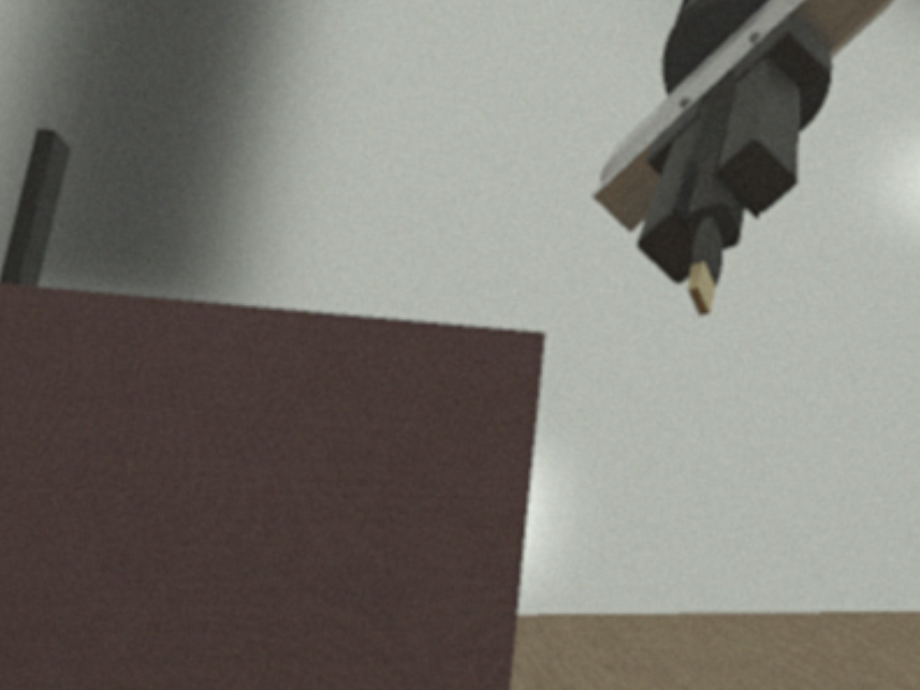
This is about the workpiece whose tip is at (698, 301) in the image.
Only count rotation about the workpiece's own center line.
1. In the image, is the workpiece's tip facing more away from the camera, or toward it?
toward
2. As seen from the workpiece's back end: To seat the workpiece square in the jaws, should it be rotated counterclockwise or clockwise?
clockwise
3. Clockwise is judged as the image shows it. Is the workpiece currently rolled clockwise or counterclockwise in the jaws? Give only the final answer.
clockwise
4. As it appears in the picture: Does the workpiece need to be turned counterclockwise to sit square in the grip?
yes
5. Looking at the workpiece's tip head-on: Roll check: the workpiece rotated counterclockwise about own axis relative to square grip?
no
